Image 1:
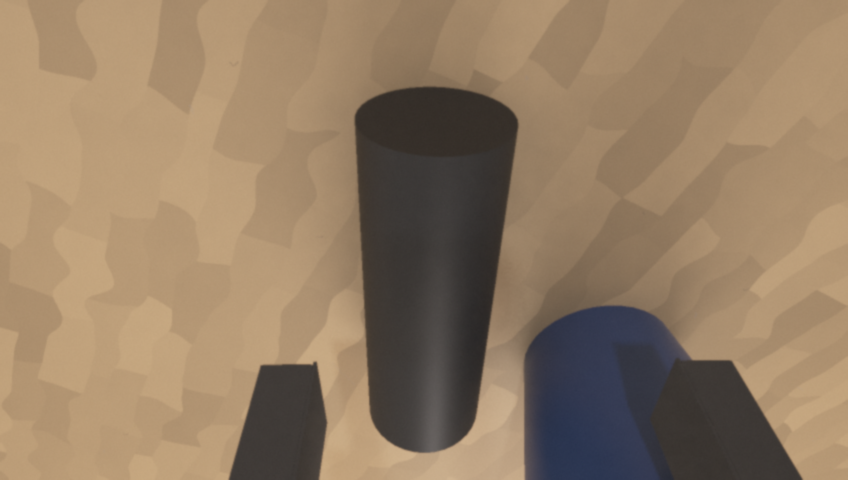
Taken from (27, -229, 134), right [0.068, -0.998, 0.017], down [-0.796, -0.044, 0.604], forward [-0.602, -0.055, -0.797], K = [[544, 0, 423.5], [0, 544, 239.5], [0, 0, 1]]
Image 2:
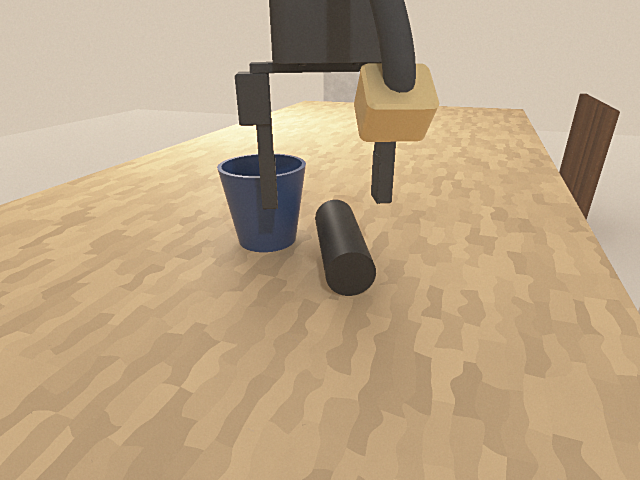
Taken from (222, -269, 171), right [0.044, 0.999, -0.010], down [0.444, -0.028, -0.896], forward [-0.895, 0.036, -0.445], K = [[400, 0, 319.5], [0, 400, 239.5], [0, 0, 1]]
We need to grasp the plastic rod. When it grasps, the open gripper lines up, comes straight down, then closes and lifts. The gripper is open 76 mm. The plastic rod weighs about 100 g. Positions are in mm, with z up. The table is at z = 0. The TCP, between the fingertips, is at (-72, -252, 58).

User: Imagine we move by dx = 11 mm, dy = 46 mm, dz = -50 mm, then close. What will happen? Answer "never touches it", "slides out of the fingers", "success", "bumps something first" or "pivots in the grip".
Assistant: bumps something first

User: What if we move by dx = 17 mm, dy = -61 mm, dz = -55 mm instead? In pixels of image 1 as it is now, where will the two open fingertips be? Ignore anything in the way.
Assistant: (555, 205) and (812, 204)

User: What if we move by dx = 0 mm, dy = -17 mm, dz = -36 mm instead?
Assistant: (402, 286) and (674, 284)
